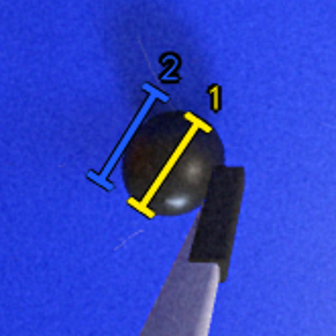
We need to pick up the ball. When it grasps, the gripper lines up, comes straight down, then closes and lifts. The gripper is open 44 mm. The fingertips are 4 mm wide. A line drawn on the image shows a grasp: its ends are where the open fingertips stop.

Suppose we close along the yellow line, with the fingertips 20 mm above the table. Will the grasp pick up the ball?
Yes
